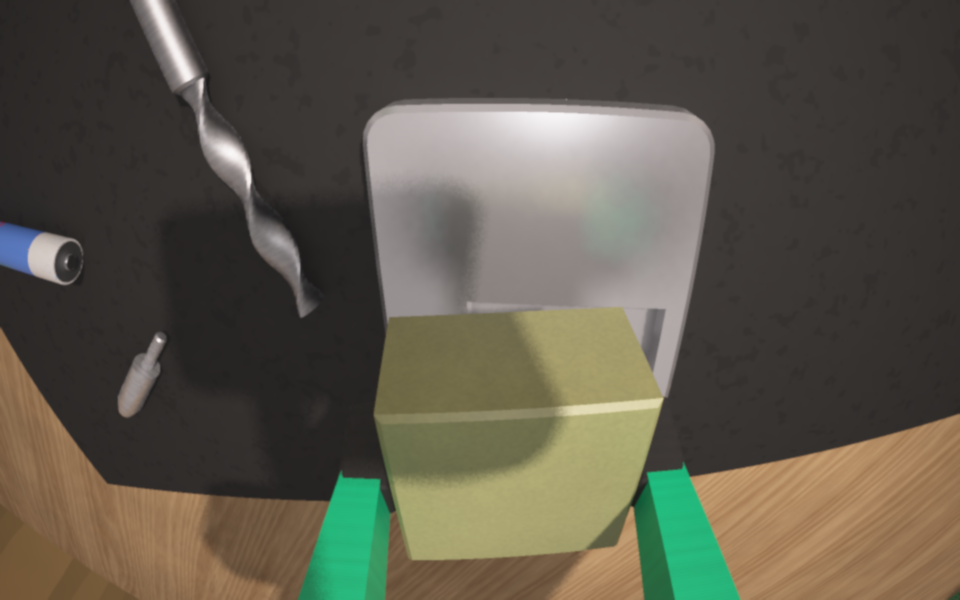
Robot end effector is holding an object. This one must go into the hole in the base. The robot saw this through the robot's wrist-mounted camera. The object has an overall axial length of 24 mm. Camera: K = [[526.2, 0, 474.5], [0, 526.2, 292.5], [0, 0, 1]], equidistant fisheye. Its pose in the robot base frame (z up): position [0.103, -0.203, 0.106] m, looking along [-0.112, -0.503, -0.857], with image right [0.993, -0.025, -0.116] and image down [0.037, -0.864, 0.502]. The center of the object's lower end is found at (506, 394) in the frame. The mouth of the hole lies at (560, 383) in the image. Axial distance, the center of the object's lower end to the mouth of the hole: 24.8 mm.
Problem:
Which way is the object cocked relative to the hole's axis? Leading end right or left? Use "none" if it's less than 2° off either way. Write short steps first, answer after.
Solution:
Leading end at (506, 394)
20 mm back along its center line: (516, 481)
If it were straight, that would be at (496, 478)
The difference has a component of 19.4 px right
At about 6.44 px/mm, that's 19.4 / 6.44 = 3.0 mm
Its back end leans asin(3.0 / 20) = 9° that way, so its leading end points left
Answer: left
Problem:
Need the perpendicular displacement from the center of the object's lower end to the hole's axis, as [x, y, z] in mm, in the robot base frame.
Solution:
[11.7, -17.4, 0.0]
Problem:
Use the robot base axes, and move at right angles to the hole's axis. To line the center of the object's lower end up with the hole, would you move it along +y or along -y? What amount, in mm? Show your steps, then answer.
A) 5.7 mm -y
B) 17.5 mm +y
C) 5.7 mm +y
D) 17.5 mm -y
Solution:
Move right ≈ 11.3 mm, along [1.00, 0.02, 0.00]
Move to the far side ≈ 17.7 mm, along [0.02, -1.00, 0.00]
y: 11.3 × 0.02 + 17.7 × -1.0 = -17.5 mm
Answer: D
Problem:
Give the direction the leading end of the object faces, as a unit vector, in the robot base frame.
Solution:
[-0.15, 0.04, -0.99]
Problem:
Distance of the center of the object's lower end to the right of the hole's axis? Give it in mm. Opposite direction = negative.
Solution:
-11.3
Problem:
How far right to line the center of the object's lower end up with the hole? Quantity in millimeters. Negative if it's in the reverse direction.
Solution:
+11.3
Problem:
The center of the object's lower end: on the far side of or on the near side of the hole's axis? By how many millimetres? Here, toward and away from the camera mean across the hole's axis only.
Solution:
near side, 17.7 mm
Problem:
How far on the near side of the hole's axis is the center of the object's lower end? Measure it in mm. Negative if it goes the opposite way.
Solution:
+17.7
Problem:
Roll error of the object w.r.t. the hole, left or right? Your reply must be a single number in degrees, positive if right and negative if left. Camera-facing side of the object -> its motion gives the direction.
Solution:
0
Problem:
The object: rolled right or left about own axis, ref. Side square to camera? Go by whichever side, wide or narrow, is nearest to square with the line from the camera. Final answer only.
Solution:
right
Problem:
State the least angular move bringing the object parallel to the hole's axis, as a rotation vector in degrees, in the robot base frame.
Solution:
[-2, -9, 0]
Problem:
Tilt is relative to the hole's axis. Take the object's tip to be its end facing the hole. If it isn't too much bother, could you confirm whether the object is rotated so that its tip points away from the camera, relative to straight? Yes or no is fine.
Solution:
No
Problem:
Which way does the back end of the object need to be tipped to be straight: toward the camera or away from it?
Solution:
The back end needs to be tipped toward the camera.
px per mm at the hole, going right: 4.2
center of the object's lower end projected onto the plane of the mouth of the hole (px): (513, 320)
